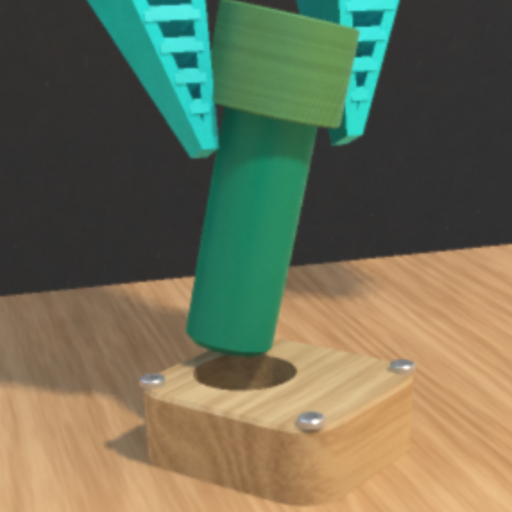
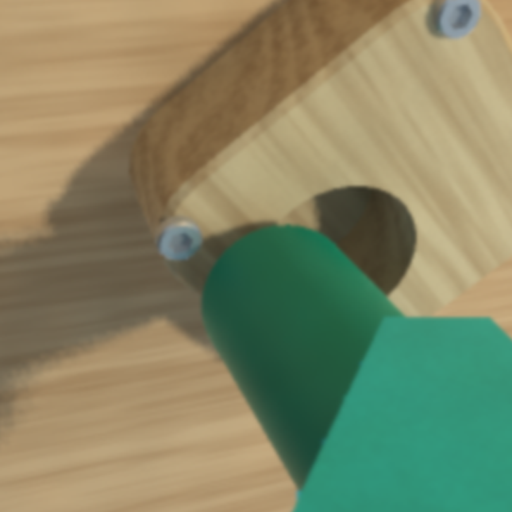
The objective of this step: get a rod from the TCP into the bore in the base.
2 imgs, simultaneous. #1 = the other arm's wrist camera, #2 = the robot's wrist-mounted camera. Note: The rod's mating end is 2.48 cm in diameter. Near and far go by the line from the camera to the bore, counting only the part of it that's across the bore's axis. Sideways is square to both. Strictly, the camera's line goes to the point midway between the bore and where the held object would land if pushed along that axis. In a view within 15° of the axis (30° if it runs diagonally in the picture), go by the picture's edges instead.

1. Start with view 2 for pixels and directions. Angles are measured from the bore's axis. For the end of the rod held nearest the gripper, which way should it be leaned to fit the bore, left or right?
left

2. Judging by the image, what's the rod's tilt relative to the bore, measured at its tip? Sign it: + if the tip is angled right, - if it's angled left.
-6°

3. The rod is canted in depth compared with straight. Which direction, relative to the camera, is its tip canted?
Away from the camera

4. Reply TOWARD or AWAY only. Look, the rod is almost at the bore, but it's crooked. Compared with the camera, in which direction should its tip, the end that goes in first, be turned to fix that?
TOWARD

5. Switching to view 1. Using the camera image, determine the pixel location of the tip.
(227, 344)

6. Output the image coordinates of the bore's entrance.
(244, 372)

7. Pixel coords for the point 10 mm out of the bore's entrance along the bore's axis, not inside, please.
(243, 336)

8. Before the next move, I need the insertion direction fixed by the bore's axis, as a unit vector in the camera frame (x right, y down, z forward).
[0.02, 0.89, 0.46]

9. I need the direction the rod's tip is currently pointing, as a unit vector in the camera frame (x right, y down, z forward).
[-0.20, 0.90, 0.39]

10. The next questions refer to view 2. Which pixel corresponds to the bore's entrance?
(337, 260)

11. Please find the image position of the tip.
(273, 293)

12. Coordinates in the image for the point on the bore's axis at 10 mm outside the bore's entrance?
(360, 297)

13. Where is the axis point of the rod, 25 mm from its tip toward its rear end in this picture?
(330, 368)

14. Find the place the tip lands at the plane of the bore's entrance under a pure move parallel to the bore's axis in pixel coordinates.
(266, 279)

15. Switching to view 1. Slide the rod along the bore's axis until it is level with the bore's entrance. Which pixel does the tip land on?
(228, 358)

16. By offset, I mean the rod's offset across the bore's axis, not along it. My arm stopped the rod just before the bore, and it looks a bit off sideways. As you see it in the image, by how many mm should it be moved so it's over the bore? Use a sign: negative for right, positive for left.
-4 mm

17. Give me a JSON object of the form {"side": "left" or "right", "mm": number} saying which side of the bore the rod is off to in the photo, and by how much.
{"side": "left", "mm": 4}
